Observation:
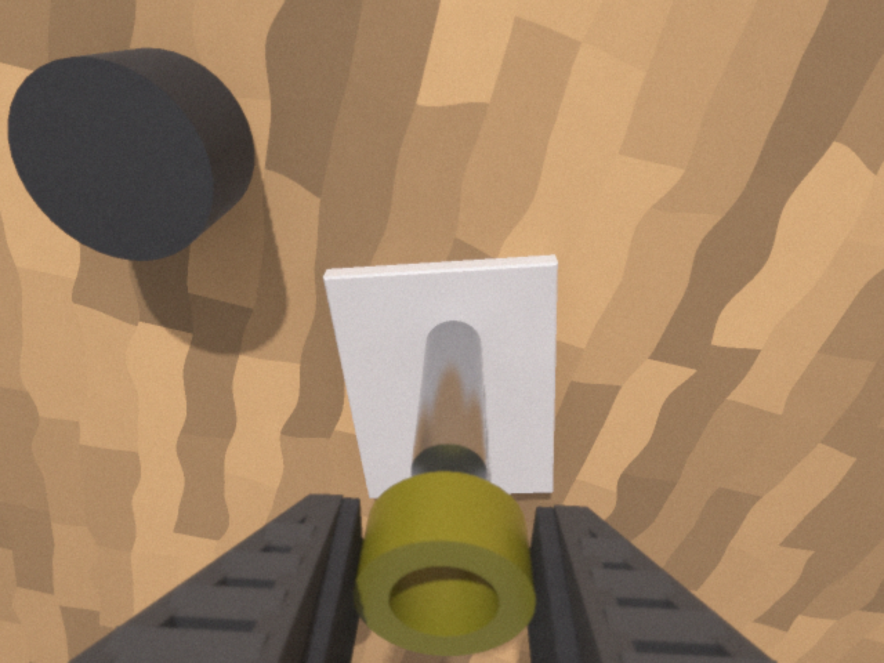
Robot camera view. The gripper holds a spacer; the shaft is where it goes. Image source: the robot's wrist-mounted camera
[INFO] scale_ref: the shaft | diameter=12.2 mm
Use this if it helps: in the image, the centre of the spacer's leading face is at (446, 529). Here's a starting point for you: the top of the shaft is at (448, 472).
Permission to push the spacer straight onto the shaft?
No. Shift the spacer 1 mm towards the camera. Then guide it straight on.
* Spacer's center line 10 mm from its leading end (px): (444, 591)
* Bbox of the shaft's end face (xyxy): [410, 443, 486, 500]
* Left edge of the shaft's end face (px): (410, 471)
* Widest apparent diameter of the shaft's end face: 76 px
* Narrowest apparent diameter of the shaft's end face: 56 px
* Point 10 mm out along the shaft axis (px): (446, 522)
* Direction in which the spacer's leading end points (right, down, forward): [0.04, -0.49, 0.87]
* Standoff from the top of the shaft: 10 mm
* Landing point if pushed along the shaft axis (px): (448, 477)
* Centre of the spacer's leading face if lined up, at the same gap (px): (446, 524)
